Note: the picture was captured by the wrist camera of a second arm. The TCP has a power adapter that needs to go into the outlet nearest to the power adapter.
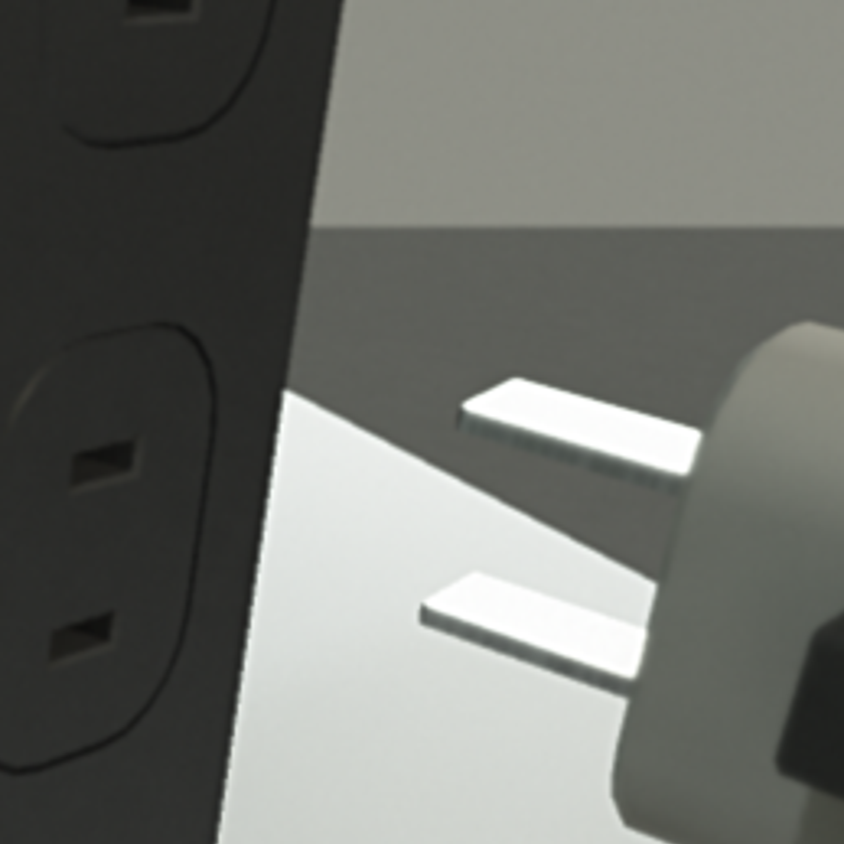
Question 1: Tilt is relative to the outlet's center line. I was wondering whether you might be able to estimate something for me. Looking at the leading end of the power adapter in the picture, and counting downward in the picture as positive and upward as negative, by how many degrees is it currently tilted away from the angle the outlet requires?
-2.6°

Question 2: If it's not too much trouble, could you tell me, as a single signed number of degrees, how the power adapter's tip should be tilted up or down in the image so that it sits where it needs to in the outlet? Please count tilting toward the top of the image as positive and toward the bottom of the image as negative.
-2.6°

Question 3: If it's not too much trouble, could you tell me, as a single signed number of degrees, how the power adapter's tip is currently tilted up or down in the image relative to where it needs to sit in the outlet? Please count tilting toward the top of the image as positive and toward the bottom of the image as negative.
+2.6°

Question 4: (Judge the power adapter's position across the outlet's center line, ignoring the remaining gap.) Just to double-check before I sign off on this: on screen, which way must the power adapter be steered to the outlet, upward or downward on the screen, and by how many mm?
Downward, 9.7 mm

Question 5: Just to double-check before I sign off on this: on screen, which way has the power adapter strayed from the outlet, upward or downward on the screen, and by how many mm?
Upward, 9.7 mm

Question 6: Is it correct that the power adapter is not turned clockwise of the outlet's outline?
Yes

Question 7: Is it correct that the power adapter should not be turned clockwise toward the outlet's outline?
No

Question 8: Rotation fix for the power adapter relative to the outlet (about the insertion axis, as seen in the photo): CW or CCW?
CW

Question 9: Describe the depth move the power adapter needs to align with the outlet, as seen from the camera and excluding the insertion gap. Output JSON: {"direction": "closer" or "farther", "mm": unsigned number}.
{"direction": "farther", "mm": 3.5}

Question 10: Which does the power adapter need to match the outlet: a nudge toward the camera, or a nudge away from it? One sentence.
It needs a nudge away from the camera.

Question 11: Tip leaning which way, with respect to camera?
Toward the camera.
